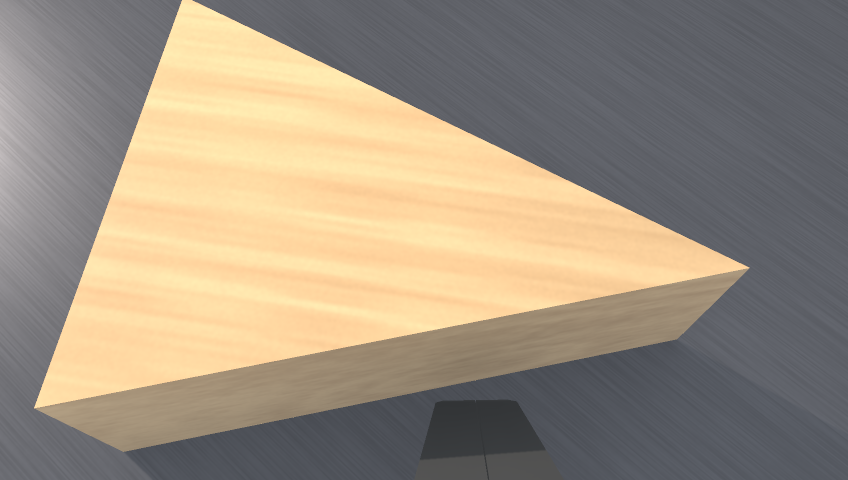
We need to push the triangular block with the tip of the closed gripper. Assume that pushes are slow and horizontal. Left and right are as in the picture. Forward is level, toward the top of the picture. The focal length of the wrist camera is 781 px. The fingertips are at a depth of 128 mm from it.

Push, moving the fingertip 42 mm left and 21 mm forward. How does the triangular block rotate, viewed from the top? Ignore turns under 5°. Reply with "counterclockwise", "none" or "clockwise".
clockwise

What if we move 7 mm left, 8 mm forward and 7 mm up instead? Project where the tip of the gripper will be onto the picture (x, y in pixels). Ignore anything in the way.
(436, 350)
